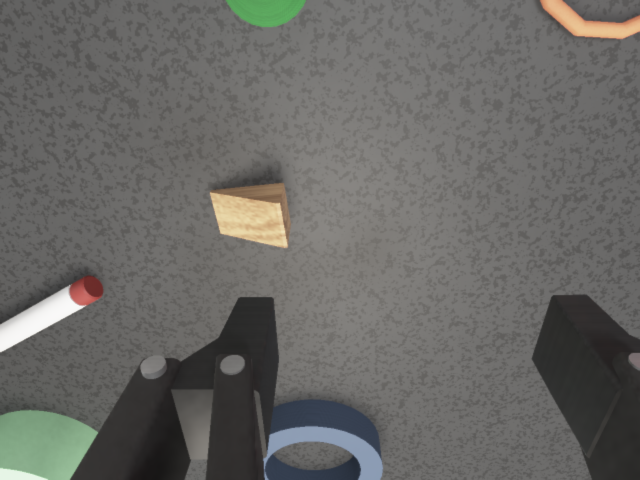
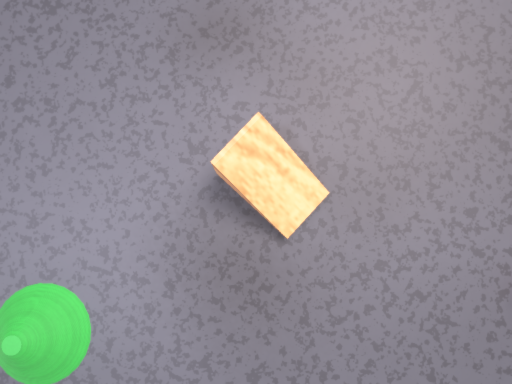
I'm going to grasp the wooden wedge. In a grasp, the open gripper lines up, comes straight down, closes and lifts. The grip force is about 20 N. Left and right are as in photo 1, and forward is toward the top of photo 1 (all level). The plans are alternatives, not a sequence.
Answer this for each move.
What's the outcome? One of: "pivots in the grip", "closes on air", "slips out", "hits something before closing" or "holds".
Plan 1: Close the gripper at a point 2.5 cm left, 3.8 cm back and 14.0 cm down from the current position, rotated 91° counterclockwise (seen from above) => closes on air
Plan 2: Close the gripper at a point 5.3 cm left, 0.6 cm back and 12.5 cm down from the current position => closes on air
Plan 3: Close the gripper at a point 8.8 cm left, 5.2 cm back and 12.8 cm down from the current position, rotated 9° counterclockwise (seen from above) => hits something before closing
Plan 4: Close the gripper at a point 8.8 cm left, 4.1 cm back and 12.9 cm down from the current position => hits something before closing
